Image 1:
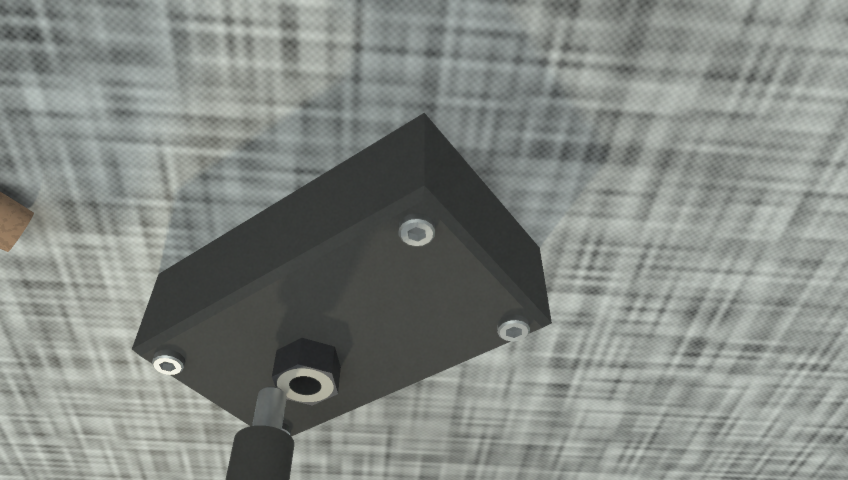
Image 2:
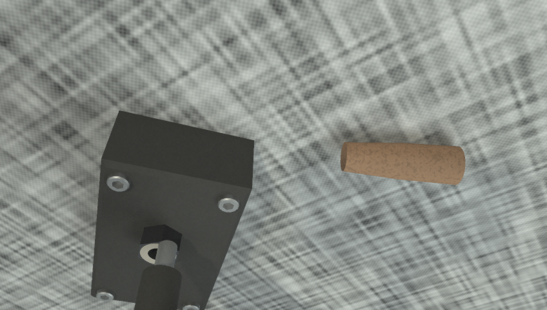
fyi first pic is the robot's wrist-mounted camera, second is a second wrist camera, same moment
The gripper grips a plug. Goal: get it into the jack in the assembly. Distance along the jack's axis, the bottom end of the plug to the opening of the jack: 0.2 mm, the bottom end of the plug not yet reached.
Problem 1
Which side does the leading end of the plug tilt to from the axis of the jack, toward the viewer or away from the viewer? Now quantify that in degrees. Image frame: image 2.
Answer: 0.0°

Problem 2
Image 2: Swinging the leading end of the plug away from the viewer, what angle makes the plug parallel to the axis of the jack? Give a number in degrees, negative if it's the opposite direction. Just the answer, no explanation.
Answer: 0.0

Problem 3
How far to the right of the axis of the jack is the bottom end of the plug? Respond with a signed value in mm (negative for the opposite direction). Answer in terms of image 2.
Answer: 2.3

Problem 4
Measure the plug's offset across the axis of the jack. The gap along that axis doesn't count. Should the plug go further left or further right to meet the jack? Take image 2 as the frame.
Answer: left

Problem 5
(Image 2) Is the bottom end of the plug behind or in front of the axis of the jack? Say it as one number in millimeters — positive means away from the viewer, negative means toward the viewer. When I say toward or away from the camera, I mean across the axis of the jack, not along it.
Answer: -6.3
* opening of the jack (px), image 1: (305, 385)
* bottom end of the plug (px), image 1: (273, 392)
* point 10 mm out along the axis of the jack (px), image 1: (299, 430)
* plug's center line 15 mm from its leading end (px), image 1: (260, 461)
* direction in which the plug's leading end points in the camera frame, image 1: [0.00, -0.69, 0.73]
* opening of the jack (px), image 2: (158, 254)
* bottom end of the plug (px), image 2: (168, 243)
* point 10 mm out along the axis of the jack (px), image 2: (152, 283)
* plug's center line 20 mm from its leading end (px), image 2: (156, 305)
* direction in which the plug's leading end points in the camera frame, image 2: [0.00, -0.69, 0.73]
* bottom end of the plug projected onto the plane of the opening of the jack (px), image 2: (168, 243)
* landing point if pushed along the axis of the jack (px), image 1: (273, 391)

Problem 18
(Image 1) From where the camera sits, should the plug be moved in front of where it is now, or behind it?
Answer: in front

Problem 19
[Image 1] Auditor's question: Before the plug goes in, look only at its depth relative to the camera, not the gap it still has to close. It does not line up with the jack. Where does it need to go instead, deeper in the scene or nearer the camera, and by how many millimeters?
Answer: Nearer the camera, 3.3 mm

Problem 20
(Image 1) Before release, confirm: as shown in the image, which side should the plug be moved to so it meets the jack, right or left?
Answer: Right

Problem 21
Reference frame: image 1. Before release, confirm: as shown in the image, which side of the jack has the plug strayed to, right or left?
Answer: Left
